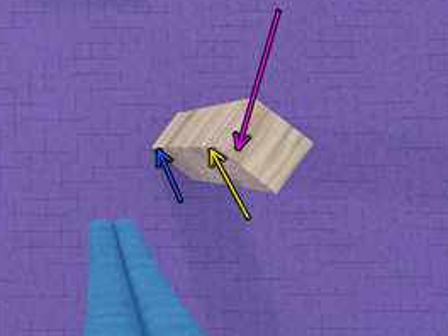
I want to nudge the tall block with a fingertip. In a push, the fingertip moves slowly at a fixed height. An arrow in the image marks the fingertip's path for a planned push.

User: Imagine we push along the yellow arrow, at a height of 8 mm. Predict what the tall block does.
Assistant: It slides, and turns counterclockwise by about 20° (seen from above).
